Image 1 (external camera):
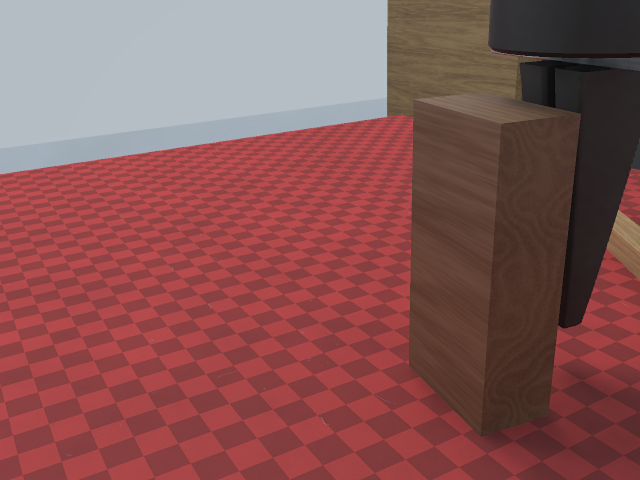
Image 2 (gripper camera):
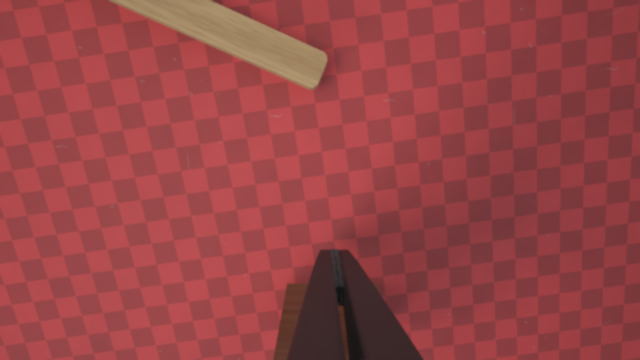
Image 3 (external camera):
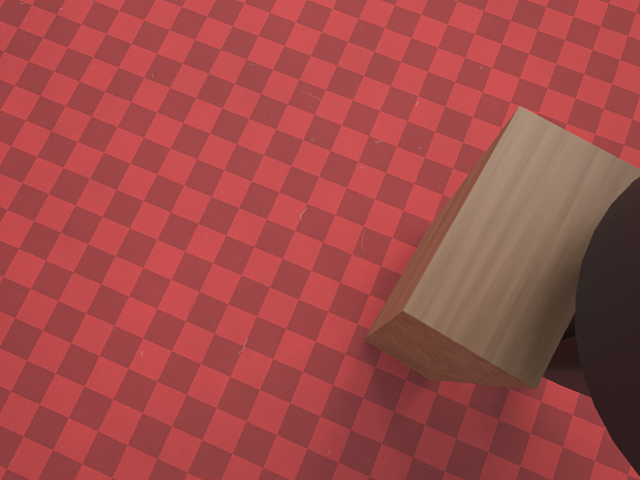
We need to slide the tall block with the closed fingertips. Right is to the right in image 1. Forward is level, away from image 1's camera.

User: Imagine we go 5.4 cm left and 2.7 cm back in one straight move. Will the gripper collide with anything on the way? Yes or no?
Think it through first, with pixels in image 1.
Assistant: Path of the gripper's tip: (560, 320) to (453, 354)
Height above the table: 2.4 cm to 2.4 cm
After 1.2 cm, a finger hits the tall block at (518, 100).
Answer: Yes
